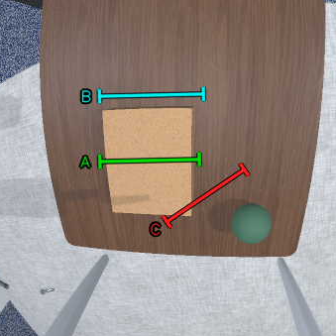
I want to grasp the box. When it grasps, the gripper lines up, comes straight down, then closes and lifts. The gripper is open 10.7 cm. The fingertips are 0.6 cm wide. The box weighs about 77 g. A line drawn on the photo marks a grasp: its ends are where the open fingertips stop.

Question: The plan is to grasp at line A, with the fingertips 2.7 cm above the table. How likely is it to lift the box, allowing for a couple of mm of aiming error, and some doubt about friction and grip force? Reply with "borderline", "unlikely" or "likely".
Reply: likely
